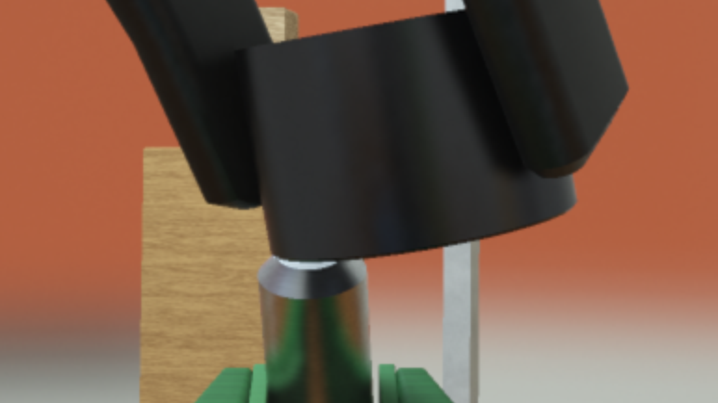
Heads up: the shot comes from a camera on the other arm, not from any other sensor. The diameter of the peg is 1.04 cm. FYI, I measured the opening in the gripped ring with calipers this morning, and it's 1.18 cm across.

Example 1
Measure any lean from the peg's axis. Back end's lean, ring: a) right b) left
b

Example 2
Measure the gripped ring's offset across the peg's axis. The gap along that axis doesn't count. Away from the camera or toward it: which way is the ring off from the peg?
toward

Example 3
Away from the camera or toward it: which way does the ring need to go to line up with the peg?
away

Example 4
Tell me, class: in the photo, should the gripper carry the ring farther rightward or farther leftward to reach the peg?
It should carry it farther leftward.

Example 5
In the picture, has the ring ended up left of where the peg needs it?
No

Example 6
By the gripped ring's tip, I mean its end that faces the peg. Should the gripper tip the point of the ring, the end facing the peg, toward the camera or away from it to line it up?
Away from it

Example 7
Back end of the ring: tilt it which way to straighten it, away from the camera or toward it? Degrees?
Toward the camera, 20°
